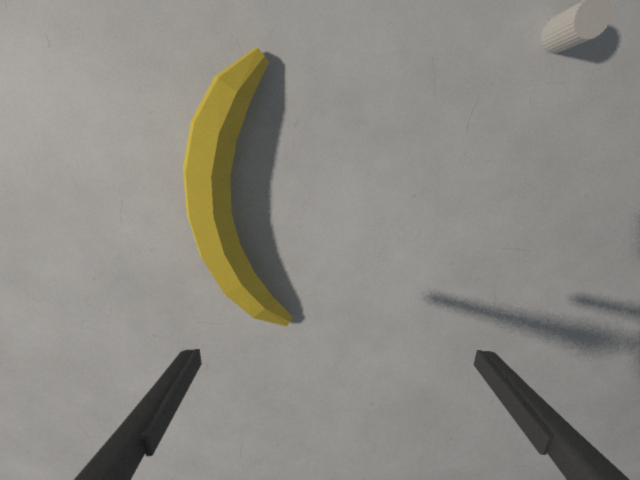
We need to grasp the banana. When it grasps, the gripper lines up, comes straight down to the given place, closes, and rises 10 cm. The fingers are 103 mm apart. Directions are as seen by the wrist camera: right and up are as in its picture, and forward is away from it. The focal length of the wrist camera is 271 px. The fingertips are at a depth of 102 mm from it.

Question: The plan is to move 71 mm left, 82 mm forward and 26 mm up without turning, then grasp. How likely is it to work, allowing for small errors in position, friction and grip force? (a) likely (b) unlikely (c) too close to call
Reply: b

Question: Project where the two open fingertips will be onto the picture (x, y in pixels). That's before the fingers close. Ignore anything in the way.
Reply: (149, 265) and (302, 267)

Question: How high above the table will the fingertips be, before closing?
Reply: 18 mm

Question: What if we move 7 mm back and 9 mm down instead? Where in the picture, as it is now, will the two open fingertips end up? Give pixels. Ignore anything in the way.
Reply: (192, 390) and (486, 390)

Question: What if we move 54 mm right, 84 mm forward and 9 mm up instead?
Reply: (334, 290) and (483, 291)

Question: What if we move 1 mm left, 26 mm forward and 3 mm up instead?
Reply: (224, 324) and (441, 325)

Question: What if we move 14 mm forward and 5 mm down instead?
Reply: (215, 354) and (455, 355)
